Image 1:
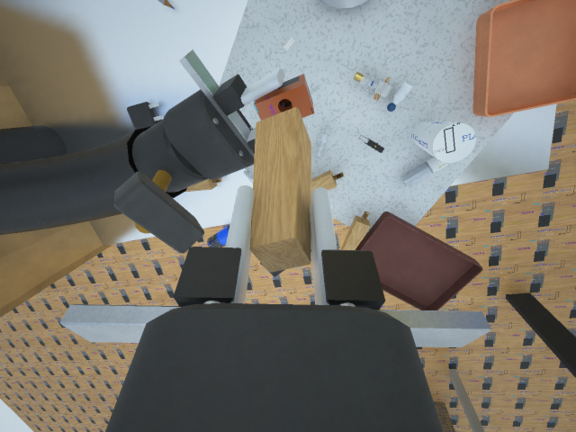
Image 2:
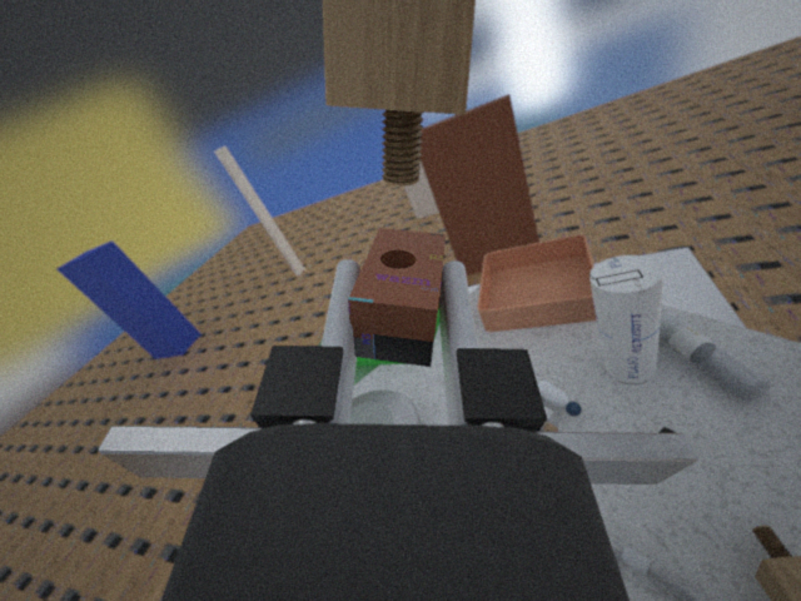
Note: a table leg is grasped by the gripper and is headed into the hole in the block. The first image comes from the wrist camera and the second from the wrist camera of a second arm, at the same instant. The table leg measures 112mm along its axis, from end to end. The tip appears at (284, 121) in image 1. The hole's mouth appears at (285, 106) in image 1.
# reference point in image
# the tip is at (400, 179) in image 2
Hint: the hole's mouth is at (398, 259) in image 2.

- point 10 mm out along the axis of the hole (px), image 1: (285, 112)
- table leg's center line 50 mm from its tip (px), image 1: (283, 163)
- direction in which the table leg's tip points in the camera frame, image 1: [0.00, -0.73, 0.68]
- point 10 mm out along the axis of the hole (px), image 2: (399, 228)
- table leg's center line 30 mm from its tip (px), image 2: (405, 36)
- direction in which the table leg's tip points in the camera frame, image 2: [-0.03, 0.79, 0.62]
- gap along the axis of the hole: 24.0 mm
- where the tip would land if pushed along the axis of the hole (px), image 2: (398, 259)
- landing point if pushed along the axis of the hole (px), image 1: (285, 106)

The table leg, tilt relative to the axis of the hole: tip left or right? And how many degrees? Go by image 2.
0°

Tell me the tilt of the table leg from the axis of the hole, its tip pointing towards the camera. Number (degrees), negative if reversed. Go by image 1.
0
